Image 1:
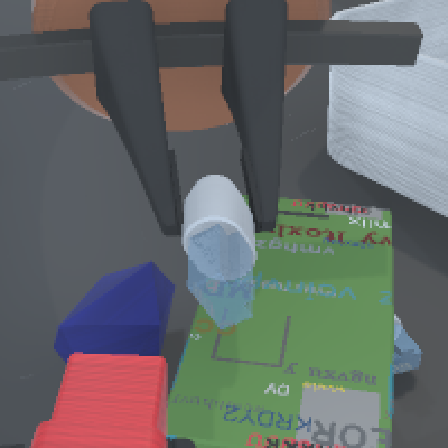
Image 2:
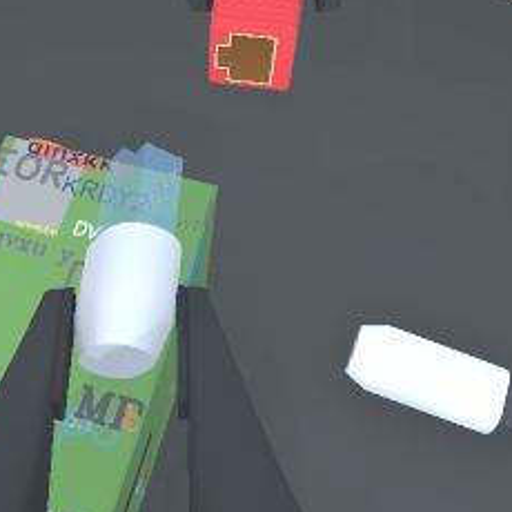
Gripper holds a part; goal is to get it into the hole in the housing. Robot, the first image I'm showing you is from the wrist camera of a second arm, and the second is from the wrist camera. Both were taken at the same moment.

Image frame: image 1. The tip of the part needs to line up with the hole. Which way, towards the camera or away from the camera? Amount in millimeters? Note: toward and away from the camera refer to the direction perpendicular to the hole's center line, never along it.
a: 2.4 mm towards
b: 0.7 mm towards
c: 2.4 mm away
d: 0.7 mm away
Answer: c
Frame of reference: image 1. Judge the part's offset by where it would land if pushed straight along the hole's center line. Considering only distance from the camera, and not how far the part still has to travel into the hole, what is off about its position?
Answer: It is too close to the camera
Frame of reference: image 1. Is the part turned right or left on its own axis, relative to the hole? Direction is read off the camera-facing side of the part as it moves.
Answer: Left
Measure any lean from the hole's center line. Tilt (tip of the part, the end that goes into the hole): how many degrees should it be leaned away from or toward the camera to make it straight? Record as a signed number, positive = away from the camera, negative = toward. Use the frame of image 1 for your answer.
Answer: -6.7°
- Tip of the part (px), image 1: x=220, y=303
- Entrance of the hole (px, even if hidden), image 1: x=119, y=393
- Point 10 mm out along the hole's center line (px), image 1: x=127, y=354
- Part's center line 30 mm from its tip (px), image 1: x=218, y=207
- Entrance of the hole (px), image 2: x=250, y=59
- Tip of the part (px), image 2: x=146, y=168
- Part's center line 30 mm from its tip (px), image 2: x=119, y=340
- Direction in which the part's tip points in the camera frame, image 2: [0.16, -0.83, 0.53]
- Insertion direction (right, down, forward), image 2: [0.18, -0.89, 0.42]
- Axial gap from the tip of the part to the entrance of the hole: 24.7 mm
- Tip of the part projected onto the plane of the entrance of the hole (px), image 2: x=167, y=48
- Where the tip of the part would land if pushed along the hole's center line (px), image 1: x=215, y=395
